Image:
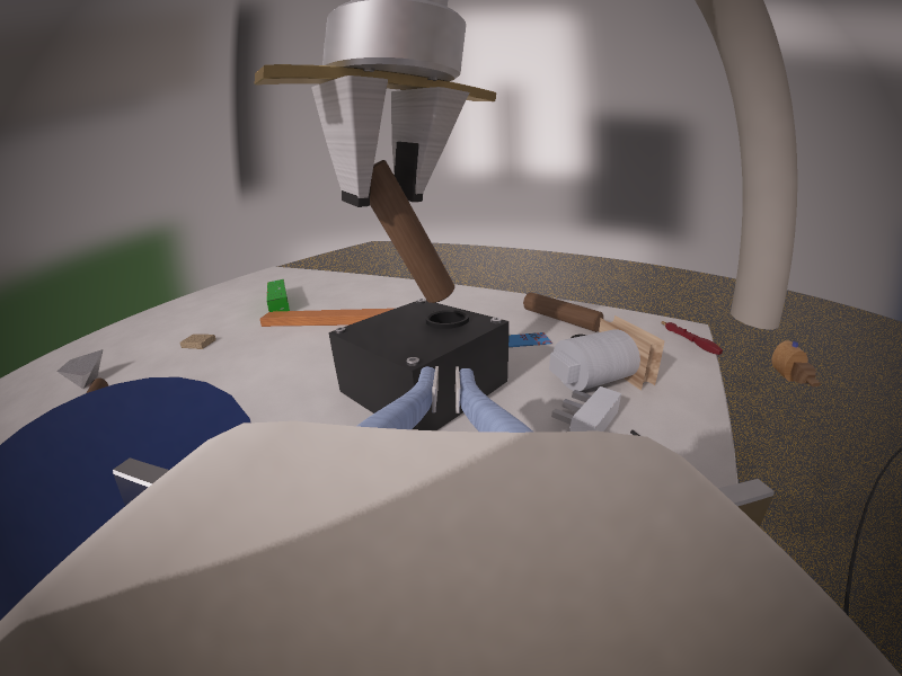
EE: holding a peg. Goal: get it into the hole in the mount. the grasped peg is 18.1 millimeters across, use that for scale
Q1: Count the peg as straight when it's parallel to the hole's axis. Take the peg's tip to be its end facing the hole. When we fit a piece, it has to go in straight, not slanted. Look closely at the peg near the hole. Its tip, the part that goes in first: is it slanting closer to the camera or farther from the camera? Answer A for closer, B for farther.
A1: B
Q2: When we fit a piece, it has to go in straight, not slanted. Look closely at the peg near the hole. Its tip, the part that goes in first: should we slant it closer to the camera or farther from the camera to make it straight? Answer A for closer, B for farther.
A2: A
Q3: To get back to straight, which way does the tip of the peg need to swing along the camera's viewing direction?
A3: Toward the camera
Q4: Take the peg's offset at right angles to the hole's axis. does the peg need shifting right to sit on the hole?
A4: yes
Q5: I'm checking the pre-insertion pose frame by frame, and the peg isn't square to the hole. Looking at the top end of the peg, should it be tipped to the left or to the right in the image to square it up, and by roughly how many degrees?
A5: To the right, about 24°
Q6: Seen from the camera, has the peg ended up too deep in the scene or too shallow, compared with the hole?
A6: Too shallow
